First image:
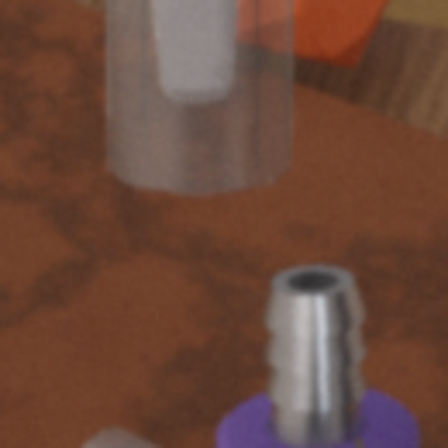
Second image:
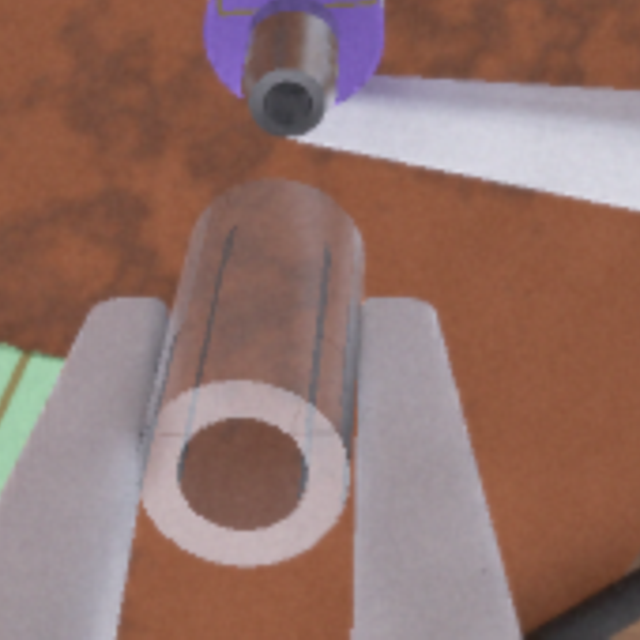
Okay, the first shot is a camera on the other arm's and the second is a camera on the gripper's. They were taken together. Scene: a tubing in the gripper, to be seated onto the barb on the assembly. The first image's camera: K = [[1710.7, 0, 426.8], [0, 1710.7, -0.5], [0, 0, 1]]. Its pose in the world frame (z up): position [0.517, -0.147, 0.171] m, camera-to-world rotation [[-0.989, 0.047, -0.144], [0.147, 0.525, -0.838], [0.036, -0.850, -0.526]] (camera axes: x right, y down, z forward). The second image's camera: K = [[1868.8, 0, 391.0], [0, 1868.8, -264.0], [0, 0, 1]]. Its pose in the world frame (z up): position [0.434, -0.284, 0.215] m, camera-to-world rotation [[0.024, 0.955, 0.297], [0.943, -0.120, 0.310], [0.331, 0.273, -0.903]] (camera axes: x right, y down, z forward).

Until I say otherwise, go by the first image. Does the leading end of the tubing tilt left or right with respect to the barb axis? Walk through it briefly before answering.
Leading end at (200, 168)
10 mm back along its center line: (200, 39)
If it were straight, that would be at (194, 40)
The difference has a component of 5.6 px right
At about 13.47 px/mm, that's 5.6 / 13.47 = 0.4 mm
Its rear end leans asin(0.4 / 10) = 2° that way, so its leading end points left
So: left
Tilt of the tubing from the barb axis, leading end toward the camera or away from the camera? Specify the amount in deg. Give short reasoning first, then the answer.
Leading end at (200, 168)
10 mm back along its center line: (200, 39)
If it were straight, that would be at (194, 40)
The difference has a component of 1.0 px away from the camera
At about 3.27 px/mm, that's 1.0 / 3.27 = 0.3 mm
Its rear end leans asin(0.3 / 10) = 2° that way, so its leading end points toward the camera
So: 2 degrees toward
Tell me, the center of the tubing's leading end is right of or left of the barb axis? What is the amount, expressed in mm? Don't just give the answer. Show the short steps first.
Leading end at (200, 168), barb at (312, 281)
Gap along the axis ≈ 9.5 mm
Pushed straight on, it lands at (205, 285)
Its miss has a component of 107.1 px left
Scale that way ≈ 12.98 px/mm
Offset = 107.1 / 12.98 = 8.3 mm
So: 8.3 mm left
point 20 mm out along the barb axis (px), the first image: (305, 31)
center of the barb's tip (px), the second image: (287, 103)
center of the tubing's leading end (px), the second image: (276, 256)
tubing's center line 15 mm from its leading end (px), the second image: (259, 368)
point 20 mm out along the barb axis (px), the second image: (274, 239)
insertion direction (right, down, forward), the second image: [-0.01, -0.30, 0.95]
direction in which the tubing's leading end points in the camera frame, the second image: [0.02, -0.26, 0.97]
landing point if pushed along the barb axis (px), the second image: (282, 192)
